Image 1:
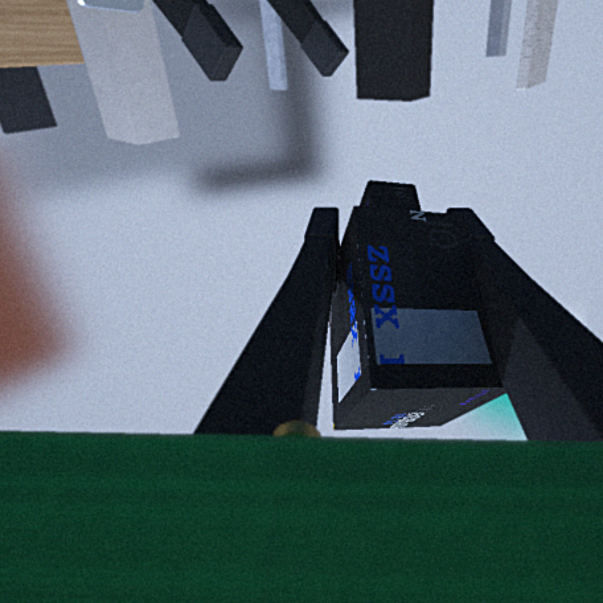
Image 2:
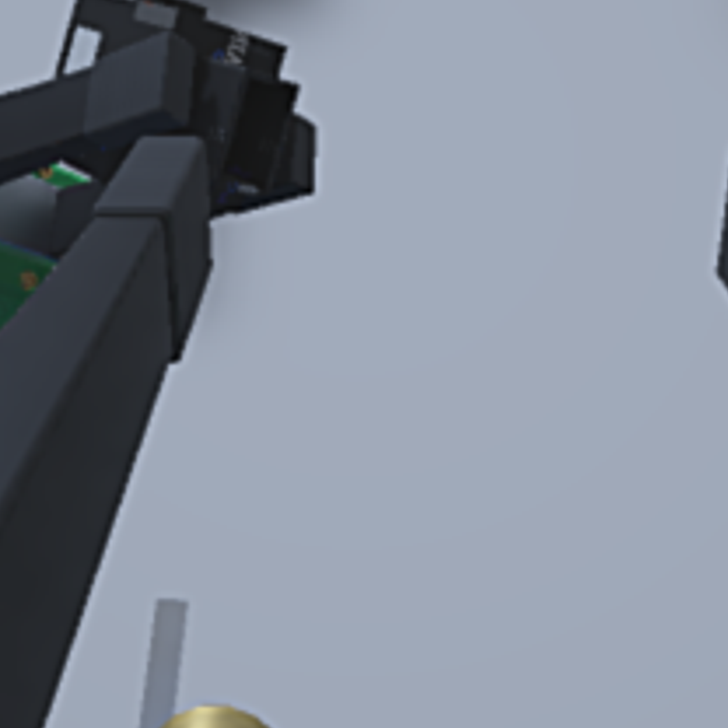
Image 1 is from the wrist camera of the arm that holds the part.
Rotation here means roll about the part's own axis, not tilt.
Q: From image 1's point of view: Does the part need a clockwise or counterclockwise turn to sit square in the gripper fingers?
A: counterclockwise
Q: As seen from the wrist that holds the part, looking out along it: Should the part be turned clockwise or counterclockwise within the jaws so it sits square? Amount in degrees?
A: counterclockwise, 12.6 deg
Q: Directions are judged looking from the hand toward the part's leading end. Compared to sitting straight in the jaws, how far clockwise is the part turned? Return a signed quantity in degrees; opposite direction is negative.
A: +12.6
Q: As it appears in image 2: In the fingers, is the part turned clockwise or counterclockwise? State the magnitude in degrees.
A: counterclockwise, 12.6 deg
